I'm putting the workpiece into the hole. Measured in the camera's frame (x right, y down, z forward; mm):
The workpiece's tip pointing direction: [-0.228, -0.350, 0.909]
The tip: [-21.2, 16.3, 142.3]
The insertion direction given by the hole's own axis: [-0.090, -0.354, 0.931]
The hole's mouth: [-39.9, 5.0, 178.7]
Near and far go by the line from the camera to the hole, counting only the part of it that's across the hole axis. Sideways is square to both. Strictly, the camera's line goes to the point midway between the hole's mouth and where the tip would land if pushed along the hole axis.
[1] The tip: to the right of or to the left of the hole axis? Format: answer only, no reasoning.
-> Right

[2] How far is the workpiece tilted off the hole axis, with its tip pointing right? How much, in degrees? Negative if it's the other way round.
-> -8

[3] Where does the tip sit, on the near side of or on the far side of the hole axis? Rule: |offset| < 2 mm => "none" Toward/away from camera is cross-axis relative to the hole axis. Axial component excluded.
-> Near side
